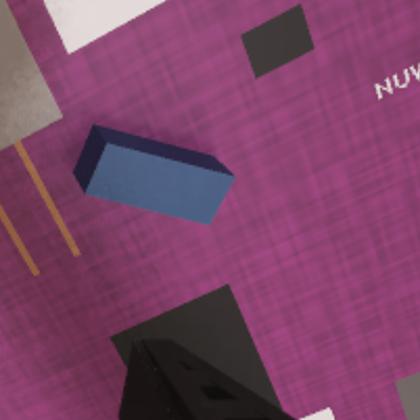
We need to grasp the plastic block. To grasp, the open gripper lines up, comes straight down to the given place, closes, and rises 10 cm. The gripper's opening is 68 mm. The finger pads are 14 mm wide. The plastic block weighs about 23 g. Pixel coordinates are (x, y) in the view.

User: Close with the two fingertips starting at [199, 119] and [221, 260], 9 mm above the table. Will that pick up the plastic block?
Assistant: No
